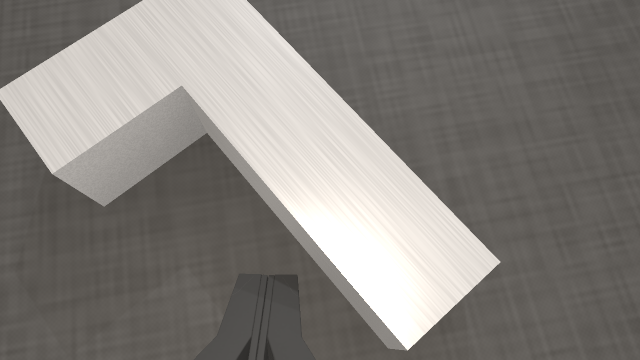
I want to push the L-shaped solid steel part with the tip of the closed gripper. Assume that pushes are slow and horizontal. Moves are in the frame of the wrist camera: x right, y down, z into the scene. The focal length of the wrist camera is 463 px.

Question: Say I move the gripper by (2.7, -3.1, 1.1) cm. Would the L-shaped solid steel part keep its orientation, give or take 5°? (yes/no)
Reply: no
